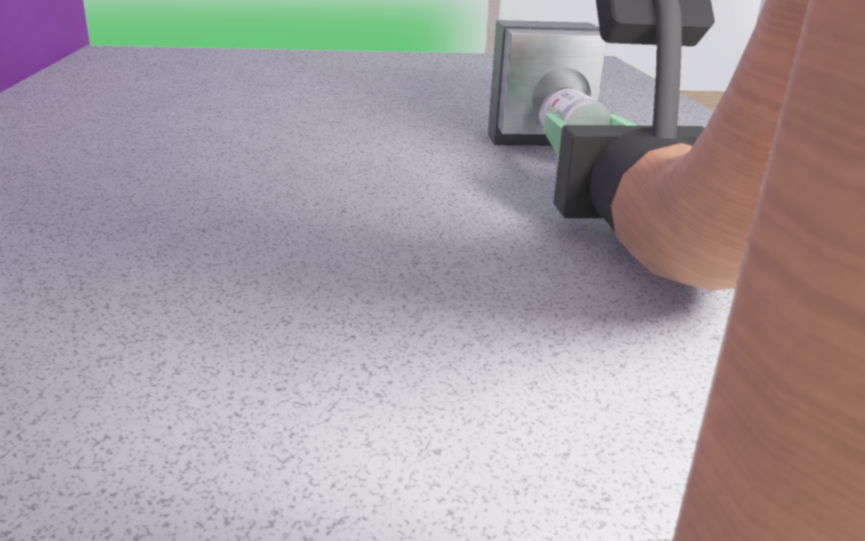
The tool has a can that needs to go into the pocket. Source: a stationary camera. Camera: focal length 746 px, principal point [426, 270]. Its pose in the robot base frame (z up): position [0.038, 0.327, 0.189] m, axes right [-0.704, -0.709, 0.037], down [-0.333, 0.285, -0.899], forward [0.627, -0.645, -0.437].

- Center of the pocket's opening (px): [561, 98]
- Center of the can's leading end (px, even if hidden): [562, 112]
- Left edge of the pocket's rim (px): [532, 98]
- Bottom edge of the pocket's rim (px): [559, 127]
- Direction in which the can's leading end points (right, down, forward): [-0.24, -0.44, 0.87]
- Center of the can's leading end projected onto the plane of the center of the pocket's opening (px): [557, 107]
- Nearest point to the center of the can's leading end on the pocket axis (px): [566, 102]
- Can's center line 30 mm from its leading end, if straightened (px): [571, 121]
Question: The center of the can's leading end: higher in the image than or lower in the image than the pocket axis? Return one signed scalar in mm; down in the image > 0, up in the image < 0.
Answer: 8
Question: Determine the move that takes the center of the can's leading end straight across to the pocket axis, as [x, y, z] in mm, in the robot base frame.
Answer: [-1.9, -2.2, 7.8]
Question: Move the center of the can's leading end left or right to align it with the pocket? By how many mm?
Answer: Right, 3 mm
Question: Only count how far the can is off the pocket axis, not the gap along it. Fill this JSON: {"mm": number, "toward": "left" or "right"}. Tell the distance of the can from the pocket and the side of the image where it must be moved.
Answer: {"mm": 3, "toward": "right"}
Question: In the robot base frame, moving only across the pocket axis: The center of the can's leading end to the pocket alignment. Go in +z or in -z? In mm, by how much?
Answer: +z, 8 mm
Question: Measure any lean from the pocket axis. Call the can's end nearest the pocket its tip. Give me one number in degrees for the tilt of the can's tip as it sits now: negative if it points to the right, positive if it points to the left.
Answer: +9°
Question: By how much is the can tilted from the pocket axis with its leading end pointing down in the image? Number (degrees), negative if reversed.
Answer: -1
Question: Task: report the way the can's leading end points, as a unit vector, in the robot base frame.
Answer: [0.86, -0.51, 0.00]
